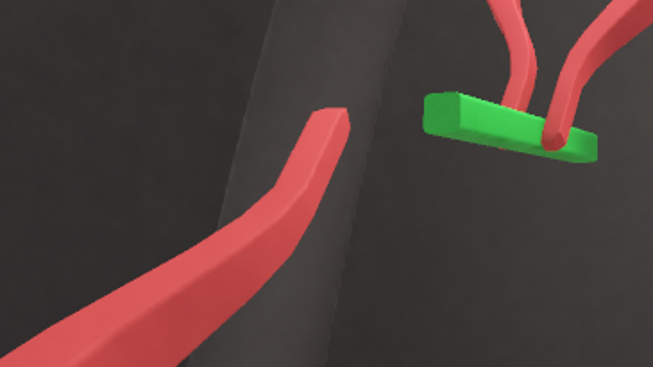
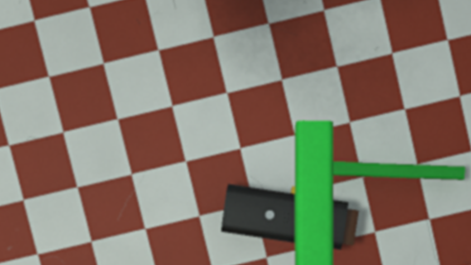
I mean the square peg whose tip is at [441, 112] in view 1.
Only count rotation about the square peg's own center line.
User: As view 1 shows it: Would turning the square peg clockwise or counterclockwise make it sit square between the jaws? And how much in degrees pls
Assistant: clockwise, 5°
